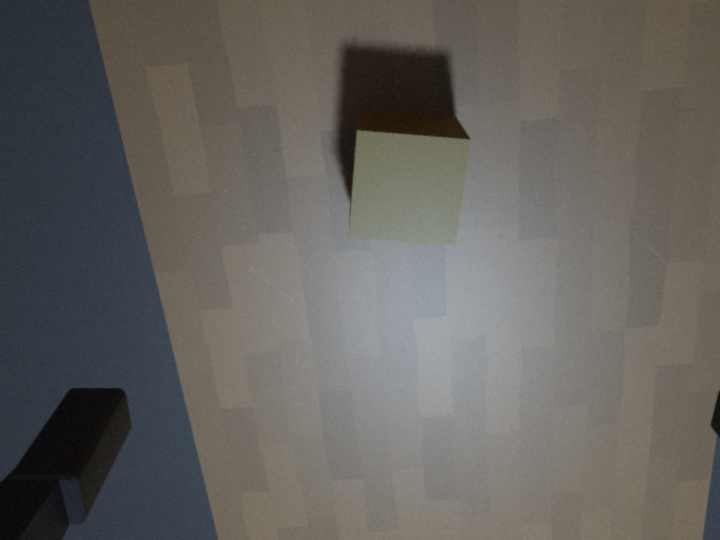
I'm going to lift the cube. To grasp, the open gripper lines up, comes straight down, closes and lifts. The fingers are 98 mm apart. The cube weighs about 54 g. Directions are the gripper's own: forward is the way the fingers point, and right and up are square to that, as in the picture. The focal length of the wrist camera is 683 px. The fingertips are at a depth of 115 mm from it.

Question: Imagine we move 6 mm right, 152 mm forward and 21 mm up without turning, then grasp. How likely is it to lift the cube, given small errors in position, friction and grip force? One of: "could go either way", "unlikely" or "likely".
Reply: unlikely

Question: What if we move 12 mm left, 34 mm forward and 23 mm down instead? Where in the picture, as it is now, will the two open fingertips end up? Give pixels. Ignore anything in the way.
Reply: (139, 404) and (571, 402)

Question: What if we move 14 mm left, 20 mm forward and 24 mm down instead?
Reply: (106, 448) and (575, 446)

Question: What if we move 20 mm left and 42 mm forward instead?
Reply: (97, 299) and (533, 297)

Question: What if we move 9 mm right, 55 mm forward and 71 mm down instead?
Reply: (255, 502) and (601, 501)

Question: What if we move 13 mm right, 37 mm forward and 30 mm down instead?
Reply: (252, 421) and (670, 420)
